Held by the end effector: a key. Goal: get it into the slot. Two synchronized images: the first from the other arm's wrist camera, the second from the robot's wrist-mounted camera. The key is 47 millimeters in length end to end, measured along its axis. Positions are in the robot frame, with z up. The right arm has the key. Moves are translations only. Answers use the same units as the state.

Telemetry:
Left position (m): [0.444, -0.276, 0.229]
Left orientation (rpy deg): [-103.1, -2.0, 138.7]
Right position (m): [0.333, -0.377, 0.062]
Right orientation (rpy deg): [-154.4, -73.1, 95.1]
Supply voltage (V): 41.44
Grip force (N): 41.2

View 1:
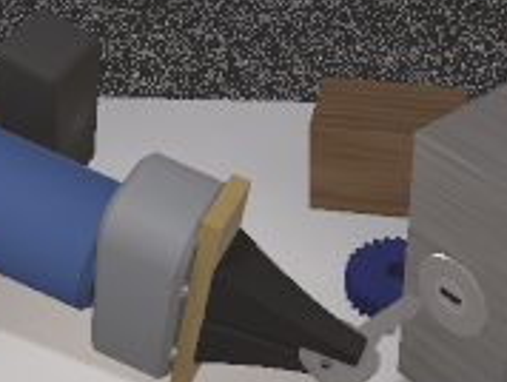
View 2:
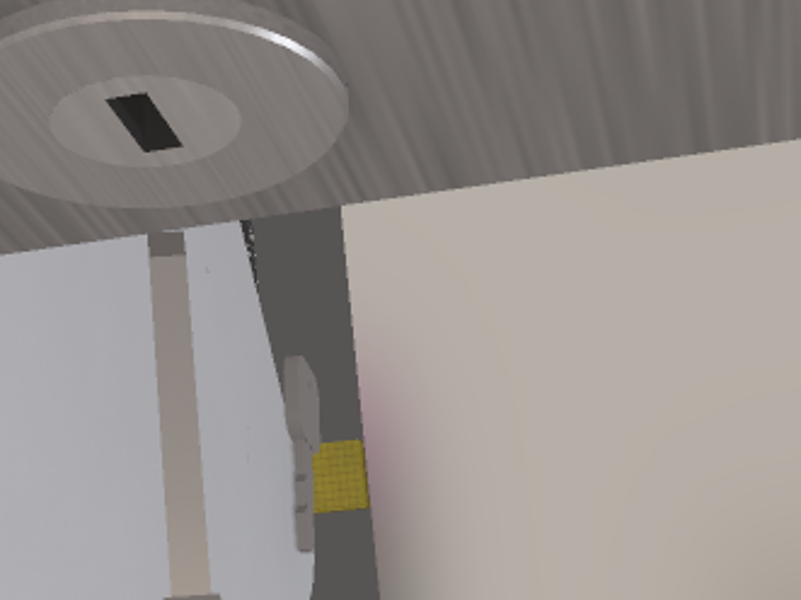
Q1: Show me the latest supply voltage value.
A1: 41.44 V
